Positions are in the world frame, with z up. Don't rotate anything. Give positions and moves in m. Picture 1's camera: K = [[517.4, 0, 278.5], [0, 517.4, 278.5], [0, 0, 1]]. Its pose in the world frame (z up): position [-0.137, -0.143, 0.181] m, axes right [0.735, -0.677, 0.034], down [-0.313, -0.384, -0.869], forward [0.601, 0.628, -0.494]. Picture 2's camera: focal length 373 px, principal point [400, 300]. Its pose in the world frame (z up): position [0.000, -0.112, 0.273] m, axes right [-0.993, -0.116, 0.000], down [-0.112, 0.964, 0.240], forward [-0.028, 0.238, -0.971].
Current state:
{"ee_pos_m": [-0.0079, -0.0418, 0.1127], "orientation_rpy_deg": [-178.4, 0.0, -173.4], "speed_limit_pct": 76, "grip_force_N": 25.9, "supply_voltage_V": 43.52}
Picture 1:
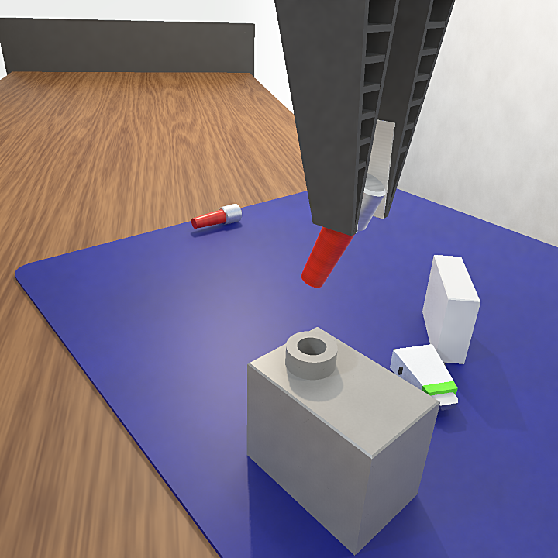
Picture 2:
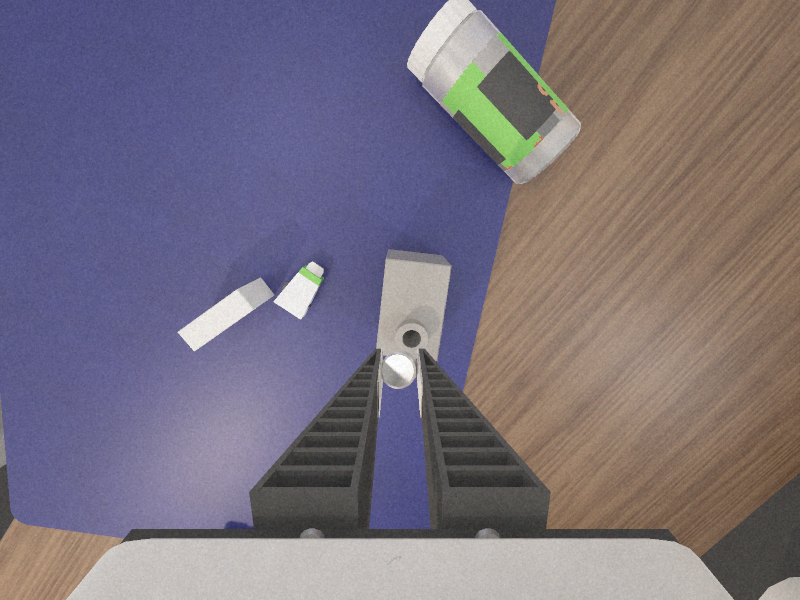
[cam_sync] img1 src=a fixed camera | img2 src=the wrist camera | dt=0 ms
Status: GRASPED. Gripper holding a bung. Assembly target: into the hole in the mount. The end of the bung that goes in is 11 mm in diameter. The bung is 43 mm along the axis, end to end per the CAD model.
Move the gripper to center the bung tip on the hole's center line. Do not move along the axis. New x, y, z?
[-0.0103, -0.0464, 0.1127]
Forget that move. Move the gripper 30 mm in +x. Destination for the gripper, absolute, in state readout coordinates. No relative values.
[0.0221, -0.0418, 0.1127]
